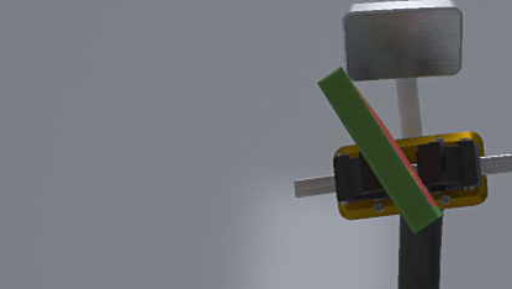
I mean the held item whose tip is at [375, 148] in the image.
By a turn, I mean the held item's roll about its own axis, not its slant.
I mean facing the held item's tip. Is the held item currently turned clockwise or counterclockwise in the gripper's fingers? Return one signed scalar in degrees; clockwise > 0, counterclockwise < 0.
-27
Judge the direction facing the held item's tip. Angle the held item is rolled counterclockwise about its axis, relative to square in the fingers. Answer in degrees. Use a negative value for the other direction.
27
